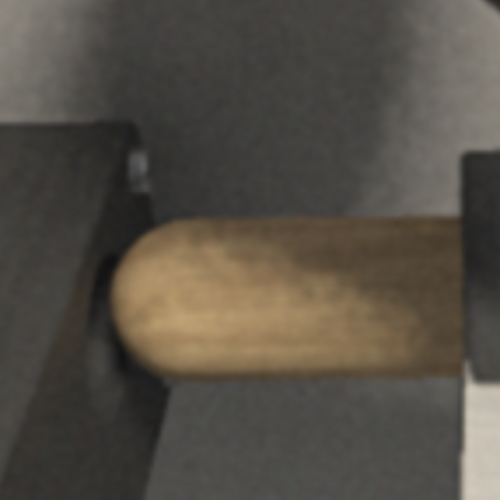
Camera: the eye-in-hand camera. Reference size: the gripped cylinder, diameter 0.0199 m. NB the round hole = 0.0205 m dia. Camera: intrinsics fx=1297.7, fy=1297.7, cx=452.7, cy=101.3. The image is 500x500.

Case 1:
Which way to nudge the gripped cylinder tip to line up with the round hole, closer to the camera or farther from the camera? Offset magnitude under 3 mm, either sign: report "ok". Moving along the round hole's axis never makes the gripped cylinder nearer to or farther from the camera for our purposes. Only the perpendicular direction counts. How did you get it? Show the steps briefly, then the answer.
Tip at [114, 301], round hole at [109, 337]
Gap along the axis ≈ 0.2 mm
Pushed straight in, it lands at [113, 301]
Its miss has a component of 2.4 px farther from the camera
Scale that way ≈ 2.14 px/mm
Offset = 2.4 / 2.14 = 1.1 mm
Answer: ok
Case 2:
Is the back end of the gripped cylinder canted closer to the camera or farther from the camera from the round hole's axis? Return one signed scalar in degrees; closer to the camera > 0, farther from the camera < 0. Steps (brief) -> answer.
If it were straight, the gripped cylinder would be seen about 75° from end-on
It's seen about 76° from end-on
Its back end leans 76 - 75 = 1° farther from the camera, so its tip points closer to the camera
Answer: -1
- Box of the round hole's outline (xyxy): [85, 252, 130, 422]
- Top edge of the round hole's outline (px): [112, 253]
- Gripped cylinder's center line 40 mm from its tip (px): [438, 296]
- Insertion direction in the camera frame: [-1.00, 0.01, 0.00]
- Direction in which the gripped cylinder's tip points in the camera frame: [-1.00, 0.02, -0.01]
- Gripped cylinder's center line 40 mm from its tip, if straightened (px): [438, 298]
